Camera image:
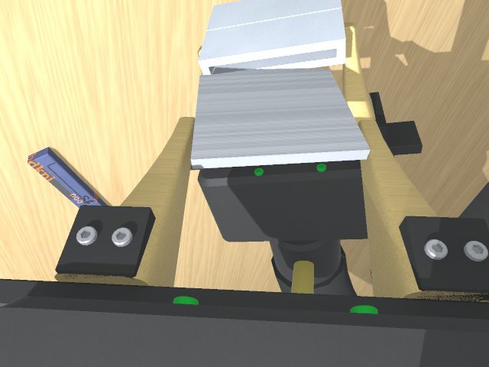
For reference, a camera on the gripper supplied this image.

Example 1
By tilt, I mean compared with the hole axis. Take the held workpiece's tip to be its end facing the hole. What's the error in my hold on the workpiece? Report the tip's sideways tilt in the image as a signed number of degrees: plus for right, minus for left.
-8°

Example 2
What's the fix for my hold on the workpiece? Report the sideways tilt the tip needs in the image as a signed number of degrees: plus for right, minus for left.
8°

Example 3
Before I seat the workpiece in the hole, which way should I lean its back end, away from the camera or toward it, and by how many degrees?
Away from the camera, by 12 degrees.

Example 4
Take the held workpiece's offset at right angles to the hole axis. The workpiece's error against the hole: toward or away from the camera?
Away

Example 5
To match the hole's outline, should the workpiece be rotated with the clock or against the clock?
against

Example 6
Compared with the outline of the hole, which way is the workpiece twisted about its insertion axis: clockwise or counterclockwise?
It's twisted clockwise.

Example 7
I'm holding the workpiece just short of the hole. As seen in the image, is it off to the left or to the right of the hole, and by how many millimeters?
To the left, 1.9 mm

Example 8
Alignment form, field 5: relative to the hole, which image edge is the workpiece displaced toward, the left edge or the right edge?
Left edge
